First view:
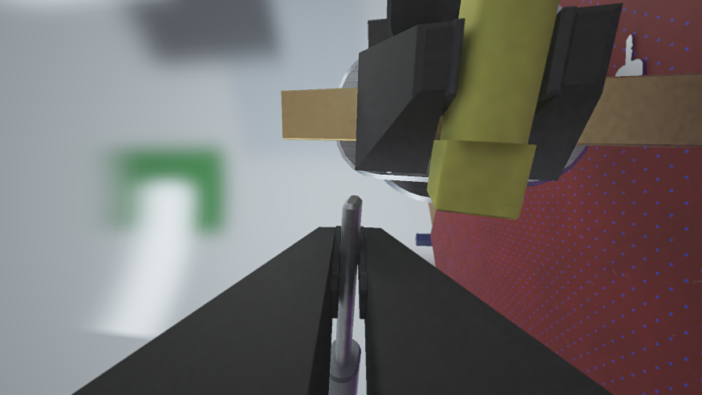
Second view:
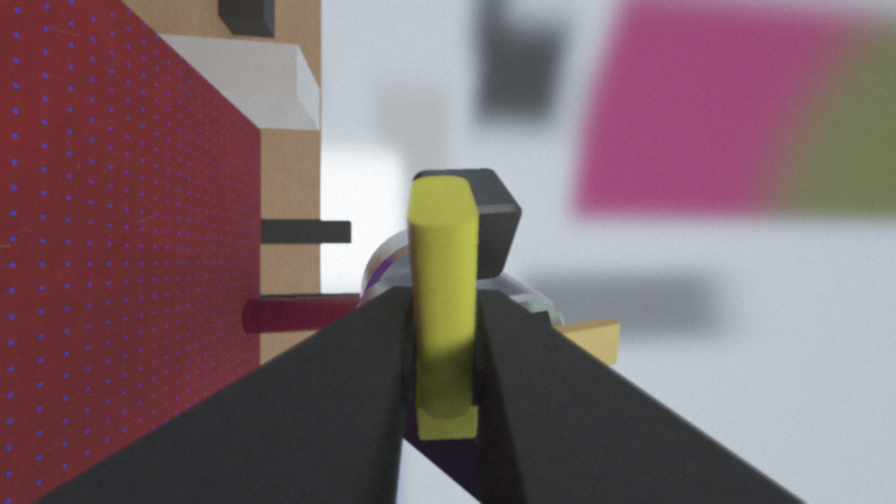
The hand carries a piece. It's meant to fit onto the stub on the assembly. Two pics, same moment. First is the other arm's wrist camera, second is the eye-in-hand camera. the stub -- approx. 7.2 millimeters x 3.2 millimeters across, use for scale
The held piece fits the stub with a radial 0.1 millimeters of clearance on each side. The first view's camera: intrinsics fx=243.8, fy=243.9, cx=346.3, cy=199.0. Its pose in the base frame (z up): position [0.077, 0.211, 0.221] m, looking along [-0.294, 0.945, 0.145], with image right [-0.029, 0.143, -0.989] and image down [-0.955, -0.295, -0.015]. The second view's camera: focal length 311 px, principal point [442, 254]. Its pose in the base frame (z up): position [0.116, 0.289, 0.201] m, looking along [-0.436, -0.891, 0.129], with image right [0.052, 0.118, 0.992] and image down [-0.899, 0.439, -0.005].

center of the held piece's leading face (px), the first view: [463, 203]
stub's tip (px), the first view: [353, 199]
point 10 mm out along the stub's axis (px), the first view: [356, 145]
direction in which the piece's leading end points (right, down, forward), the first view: [-0.06, 0.97, 0.24]
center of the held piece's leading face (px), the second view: [445, 402]
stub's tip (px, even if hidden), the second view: [547, 434]
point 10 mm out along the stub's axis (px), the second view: [554, 396]
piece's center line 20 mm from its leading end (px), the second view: [444, 324]
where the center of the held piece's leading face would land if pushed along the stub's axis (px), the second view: [446, 413]
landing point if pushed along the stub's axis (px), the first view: [459, 222]
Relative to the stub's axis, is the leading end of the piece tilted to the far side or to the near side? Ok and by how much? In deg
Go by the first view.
4° to the near side
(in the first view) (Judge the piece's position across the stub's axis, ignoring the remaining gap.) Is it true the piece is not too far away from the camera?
Yes
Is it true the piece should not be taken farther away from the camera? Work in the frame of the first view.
No
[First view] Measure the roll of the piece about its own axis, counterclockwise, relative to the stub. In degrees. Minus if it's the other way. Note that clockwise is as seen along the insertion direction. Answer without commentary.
-2
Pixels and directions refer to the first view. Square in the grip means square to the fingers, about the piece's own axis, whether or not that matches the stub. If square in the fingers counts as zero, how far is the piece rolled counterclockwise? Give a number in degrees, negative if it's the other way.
4
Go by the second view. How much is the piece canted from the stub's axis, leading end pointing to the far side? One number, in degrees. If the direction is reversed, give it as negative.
4
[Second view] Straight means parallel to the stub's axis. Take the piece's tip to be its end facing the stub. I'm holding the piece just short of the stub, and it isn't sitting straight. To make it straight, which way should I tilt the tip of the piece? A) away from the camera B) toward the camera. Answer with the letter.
B
